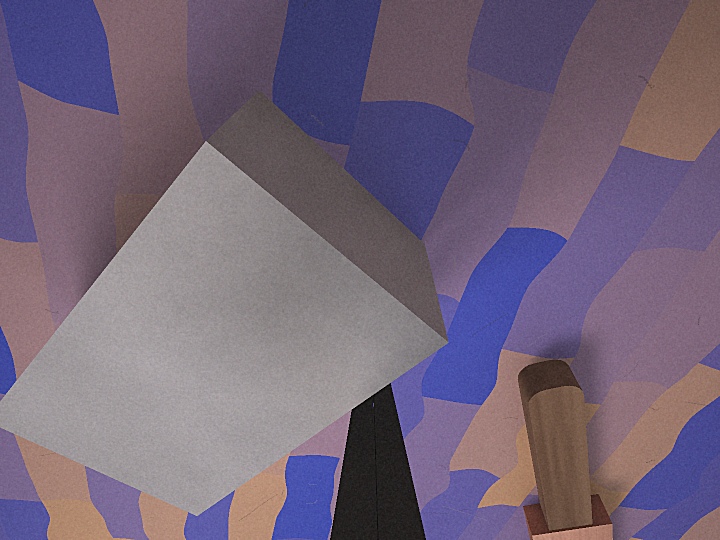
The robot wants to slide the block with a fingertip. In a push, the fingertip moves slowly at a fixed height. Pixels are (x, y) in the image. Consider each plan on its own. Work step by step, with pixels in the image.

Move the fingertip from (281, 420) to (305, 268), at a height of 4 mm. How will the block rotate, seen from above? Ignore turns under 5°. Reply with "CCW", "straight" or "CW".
Center of mass: (224, 324)
Looking along the push, its line passes 18 mm right of the center of mass.
Pushing on the right turns it counterclockwise.
Answer: CCW

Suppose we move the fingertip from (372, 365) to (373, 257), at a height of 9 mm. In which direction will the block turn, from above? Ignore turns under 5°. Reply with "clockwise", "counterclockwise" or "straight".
Center of mass: (224, 324)
Looking along the push, its line passes 40 mm right of the center of mass.
Pushing on the right turns it counterclockwise.
Answer: counterclockwise

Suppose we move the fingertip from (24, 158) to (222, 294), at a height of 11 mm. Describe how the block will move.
Center of mass: (224, 324)
The line of the push goes through the center of mass.
That leaves almost no lever to turn it.
Answer: It slides along with almost no turn.

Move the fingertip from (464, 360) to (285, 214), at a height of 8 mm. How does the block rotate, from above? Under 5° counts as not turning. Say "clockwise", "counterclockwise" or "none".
Center of mass: (224, 324)
Looking along the push, its line passes 30 mm right of the center of mass.
Pushing on the right turns it counterclockwise.
Answer: counterclockwise
